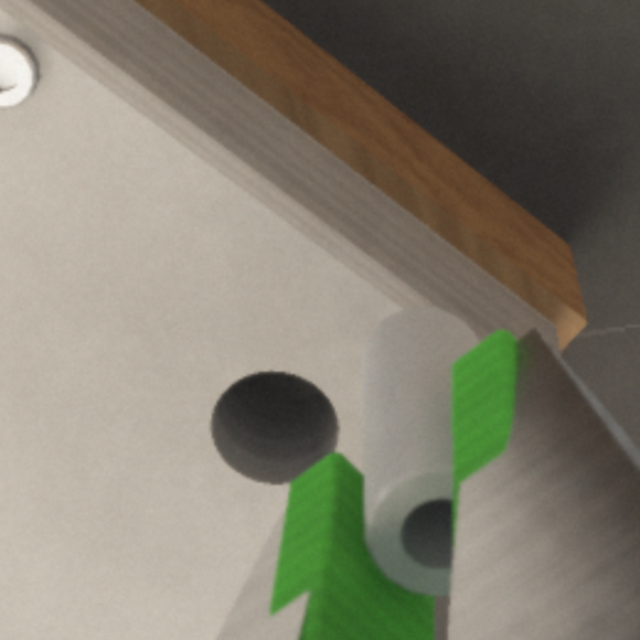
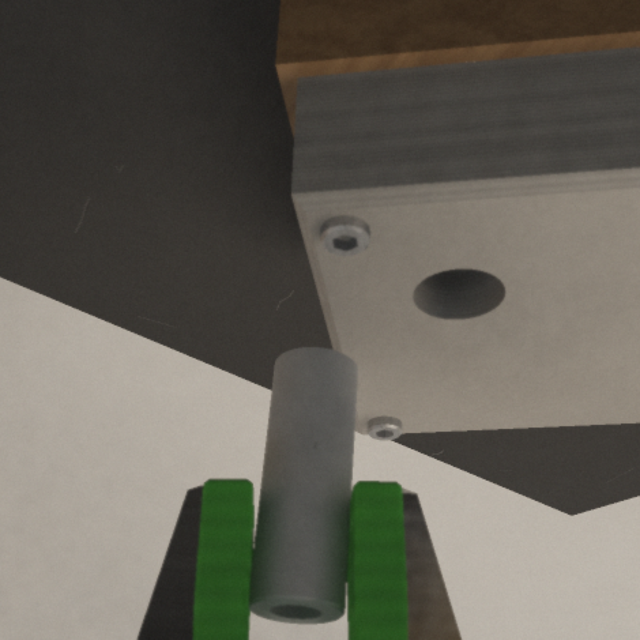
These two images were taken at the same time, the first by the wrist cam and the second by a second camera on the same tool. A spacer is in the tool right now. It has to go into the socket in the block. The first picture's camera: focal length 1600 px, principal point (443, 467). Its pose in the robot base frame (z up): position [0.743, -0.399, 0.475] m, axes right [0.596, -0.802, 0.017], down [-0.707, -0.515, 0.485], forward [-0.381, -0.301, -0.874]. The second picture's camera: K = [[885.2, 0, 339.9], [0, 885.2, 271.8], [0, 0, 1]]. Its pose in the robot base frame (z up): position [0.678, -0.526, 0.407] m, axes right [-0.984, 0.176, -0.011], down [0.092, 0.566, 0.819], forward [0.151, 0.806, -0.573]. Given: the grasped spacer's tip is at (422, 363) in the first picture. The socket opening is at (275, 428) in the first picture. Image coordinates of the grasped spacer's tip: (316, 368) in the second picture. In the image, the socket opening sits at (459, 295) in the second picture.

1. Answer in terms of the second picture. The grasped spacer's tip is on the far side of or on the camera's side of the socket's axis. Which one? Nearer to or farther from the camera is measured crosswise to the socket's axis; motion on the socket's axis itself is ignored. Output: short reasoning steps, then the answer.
The second picture: tip at (316, 368), socket at (459, 295)
The first picture: tip at (422, 363), socket at (275, 428)
Let g be the gap along the axis, d the offset away from the second picture's camera, and s the offset to the right in the second picture
s ≈ -18.0 mm
In the second picture it looks 7.6 mm out along the axis: 0.84 g + 0.55 d + 0.05 s = 7.6
In the first picture it looks 11.1 mm across the axis (right is positive): -0.84 d - 0.54 s = 11.1
Solving: g = 11.2 mm, d = -1.6 mm
Answer: Camera's side
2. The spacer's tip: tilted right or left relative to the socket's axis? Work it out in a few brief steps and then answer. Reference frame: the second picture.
Tip at (316, 368)
20 mm back along its center line: (302, 530)
If it were straight, that would be at (311, 531)
The difference has a component of 8.6 px left
At about 9.22 px/mm, that's 8.6 / 9.22 = 0.9 mm
Its tail end leans asin(0.9 / 20) = 3° that way, so its tip points right
Answer: Right
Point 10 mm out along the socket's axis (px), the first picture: (266, 482)
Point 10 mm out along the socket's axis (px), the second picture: (464, 363)
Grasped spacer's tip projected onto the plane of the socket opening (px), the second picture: (318, 290)
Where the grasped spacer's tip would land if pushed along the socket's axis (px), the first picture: (421, 309)
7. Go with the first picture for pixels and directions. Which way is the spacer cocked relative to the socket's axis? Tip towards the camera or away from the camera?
Away
